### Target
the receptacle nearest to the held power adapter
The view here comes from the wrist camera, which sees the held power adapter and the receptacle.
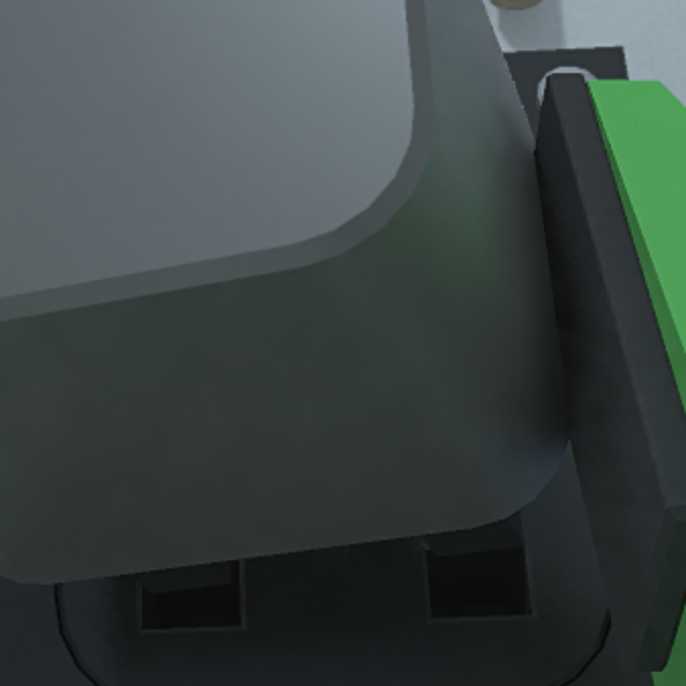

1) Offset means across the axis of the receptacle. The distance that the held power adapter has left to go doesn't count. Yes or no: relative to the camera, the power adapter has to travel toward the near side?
Yes
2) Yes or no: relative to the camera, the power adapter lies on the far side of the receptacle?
Yes
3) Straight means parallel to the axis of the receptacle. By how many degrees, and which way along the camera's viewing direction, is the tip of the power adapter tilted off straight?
4° toward the camera
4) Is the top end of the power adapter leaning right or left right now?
Left
